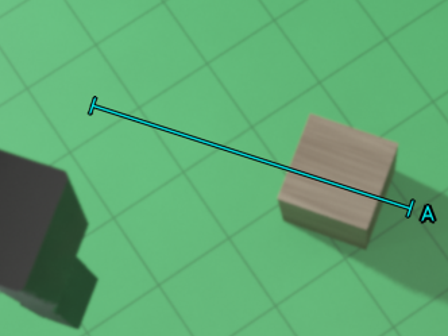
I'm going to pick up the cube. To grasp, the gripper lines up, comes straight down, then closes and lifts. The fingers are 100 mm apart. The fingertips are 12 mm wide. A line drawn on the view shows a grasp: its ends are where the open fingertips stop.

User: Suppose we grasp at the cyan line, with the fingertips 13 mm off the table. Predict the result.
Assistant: It's held firmly, and lifts cleanly.
